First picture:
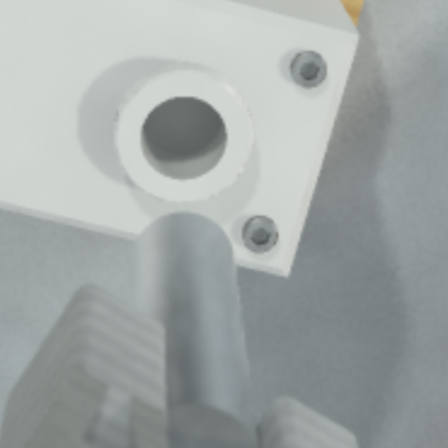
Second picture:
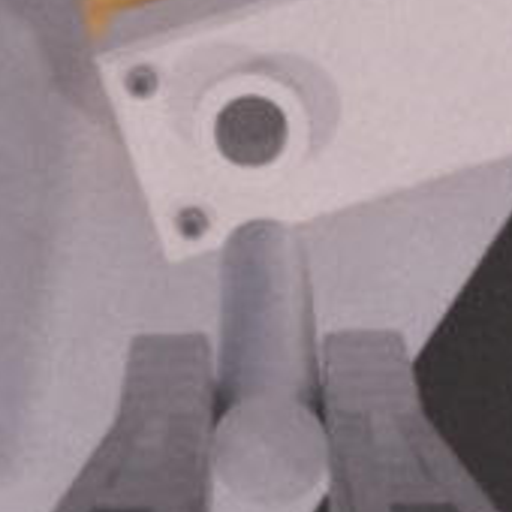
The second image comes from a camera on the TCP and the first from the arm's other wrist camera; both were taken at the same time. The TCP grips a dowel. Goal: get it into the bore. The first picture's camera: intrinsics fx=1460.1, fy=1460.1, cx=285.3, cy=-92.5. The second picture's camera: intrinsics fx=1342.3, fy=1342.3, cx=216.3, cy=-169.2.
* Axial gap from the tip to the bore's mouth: 4.22 cm
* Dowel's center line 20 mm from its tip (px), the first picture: [186, 356]
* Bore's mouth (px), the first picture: [183, 138]
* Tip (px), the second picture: [264, 260]
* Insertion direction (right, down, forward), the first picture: [-0.09, -0.15, 0.99]
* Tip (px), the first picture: [182, 261]
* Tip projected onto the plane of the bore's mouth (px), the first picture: [177, 129]

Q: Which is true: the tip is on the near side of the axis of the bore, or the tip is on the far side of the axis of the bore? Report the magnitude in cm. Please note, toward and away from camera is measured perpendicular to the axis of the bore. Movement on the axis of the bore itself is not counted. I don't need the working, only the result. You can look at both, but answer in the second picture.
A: 0.06 cm to the far side
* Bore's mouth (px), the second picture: [251, 131]
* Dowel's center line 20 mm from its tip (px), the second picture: [266, 347]
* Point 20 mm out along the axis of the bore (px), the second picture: [251, 182]
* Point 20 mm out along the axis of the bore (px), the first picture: [186, 193]
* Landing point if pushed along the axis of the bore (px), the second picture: [260, 135]
